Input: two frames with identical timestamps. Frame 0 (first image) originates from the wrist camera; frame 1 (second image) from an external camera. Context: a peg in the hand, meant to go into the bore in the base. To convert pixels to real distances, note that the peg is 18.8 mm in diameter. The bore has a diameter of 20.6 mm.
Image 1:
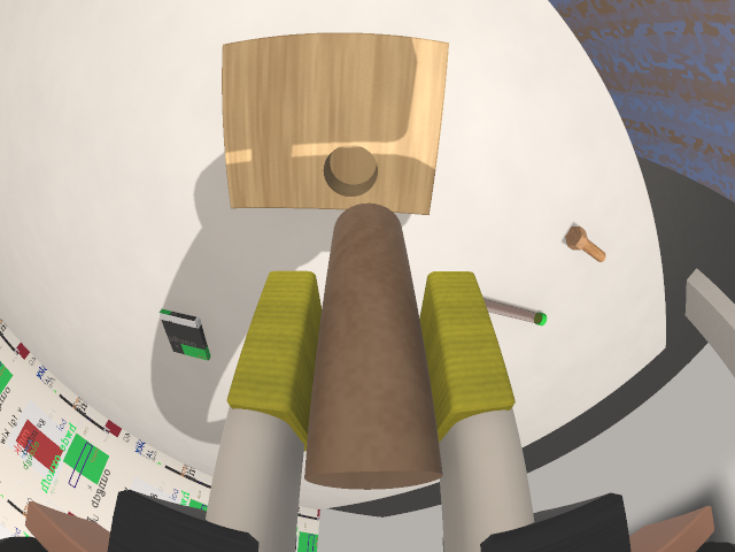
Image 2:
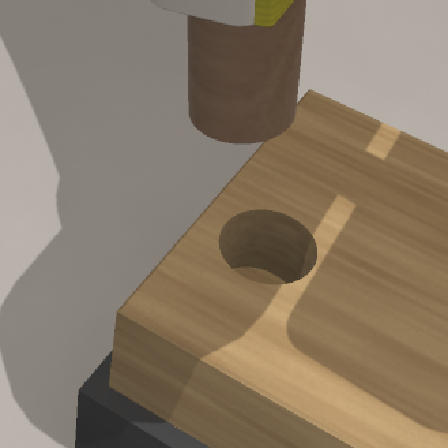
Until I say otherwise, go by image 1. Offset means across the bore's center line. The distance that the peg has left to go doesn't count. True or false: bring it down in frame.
False
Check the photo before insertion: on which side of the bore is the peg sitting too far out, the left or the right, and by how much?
The right, 6.6 mm
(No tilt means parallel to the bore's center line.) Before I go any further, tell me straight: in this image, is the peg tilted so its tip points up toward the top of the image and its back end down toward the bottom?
Yes
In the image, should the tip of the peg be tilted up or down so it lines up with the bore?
down
